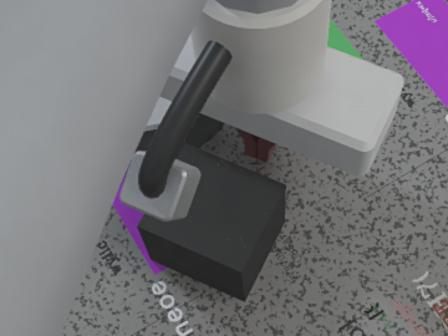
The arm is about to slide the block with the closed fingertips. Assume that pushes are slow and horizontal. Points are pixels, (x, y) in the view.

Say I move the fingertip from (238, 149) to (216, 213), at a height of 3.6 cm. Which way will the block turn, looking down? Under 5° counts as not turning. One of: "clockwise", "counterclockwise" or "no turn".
no turn
